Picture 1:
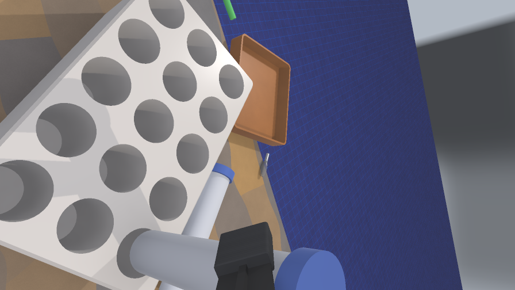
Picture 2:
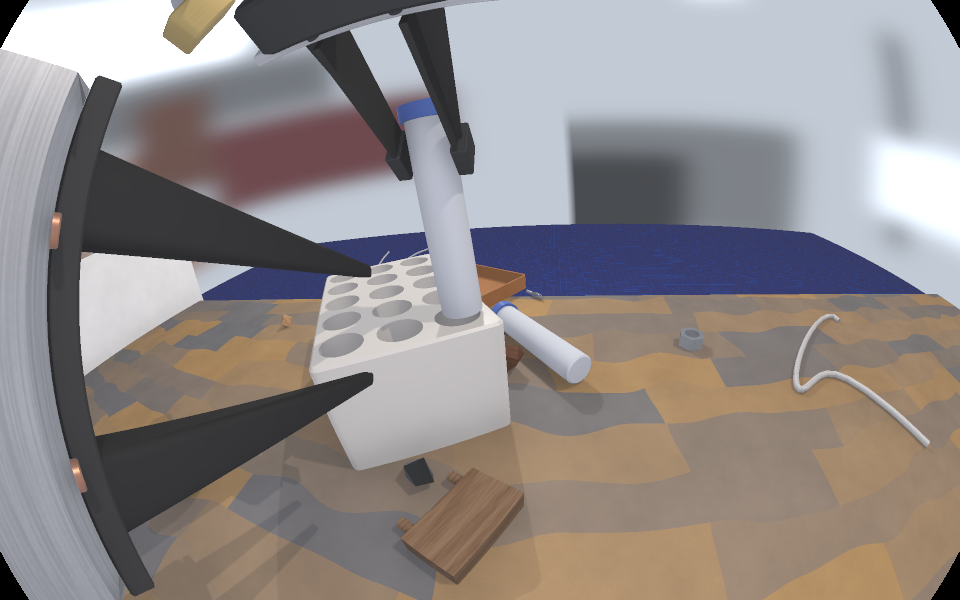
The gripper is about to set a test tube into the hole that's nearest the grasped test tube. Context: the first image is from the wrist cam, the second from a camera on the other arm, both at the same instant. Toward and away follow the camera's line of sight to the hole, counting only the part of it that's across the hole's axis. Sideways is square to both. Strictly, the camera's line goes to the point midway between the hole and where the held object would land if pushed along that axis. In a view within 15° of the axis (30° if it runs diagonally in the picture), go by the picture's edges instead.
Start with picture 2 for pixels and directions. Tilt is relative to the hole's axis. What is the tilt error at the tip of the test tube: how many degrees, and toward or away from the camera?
2.3° away from the camera

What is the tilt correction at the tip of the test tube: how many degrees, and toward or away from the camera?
2.3° toward the camera
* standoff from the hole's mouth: 1.4 mm

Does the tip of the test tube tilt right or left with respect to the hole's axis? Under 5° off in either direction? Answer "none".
none

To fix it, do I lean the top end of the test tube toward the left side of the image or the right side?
Right side
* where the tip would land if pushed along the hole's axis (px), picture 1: (148, 251)

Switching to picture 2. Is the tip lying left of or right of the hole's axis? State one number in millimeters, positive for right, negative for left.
4.1

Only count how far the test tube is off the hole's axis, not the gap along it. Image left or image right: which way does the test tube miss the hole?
Image right
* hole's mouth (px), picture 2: (457, 315)
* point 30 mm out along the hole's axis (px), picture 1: (165, 259)

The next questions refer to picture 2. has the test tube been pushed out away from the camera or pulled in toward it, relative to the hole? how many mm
pushed out away from the camera, 4.4 mm

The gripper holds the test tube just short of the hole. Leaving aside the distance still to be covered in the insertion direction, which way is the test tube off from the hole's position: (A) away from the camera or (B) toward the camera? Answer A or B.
A
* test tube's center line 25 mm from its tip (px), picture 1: (168, 256)
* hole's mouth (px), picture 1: (140, 252)
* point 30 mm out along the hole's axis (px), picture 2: (451, 273)
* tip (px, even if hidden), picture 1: (149, 251)
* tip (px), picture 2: (462, 310)
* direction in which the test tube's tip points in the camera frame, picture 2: [0.15, 0.89, 0.43]
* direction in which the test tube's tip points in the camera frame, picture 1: [-0.71, 0.11, 0.70]
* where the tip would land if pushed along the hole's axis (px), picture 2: (462, 311)

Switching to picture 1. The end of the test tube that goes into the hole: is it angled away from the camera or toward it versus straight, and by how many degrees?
Away from the camera, 3.8°

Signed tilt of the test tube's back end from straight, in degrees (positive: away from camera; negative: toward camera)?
-3.8°
